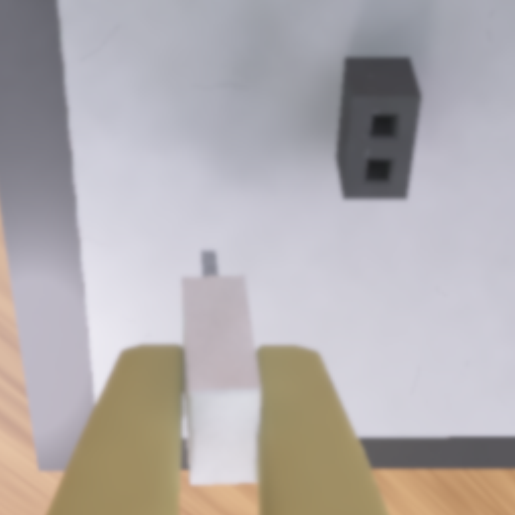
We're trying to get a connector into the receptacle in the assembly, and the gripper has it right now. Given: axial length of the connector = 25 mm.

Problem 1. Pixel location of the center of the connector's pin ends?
[208, 277]
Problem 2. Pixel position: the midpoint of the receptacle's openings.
[381, 149]
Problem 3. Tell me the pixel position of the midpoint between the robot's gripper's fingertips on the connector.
[220, 362]
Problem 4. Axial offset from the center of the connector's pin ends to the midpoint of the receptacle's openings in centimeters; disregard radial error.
0.72 cm
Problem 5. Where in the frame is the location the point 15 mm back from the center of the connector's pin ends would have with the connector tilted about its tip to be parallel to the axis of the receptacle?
[209, 371]
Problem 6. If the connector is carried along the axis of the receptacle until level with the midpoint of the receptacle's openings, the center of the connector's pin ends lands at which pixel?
[207, 238]
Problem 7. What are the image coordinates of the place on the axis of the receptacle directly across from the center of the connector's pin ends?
[389, 187]
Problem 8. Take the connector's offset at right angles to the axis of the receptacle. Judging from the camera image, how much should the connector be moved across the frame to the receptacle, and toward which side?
19.1 mm toward the right
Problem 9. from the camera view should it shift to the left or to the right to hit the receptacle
to the right
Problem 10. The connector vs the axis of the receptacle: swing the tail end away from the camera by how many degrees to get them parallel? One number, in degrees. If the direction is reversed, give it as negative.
1
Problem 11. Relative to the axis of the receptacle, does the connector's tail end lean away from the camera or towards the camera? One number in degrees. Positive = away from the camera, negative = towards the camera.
-1
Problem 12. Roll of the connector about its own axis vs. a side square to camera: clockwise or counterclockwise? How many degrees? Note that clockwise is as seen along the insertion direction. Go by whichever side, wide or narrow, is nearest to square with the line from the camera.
5 degrees clockwise
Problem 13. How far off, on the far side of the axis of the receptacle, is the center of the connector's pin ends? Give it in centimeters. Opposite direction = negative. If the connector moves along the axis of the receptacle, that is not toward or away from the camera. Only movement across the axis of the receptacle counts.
0.80
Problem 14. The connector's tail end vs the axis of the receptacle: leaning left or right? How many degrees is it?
3 degrees right
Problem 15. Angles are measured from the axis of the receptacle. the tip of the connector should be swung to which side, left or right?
right
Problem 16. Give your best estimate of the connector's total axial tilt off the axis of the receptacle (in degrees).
3
